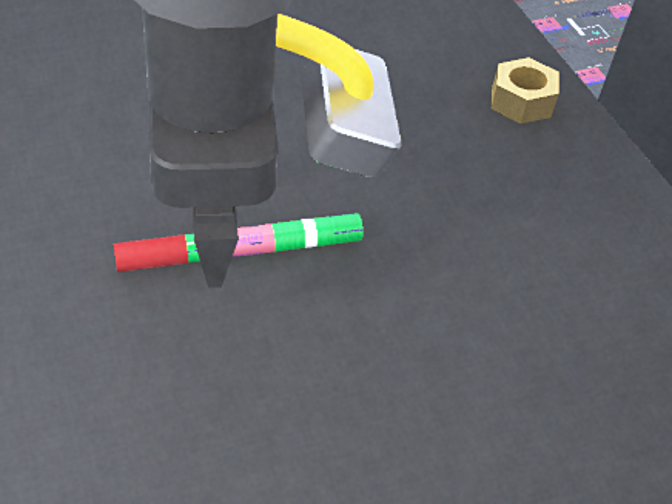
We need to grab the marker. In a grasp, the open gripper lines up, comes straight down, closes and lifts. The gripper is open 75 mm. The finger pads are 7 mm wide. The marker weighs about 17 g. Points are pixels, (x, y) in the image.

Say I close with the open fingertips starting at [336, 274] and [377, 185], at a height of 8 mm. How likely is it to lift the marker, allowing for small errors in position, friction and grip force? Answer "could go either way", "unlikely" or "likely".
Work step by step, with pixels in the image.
Way in: clear.
The fingers overlap it by 8 mm from their tips.
They only catch its edge, so the first finger pushes it aside.
Answer: unlikely
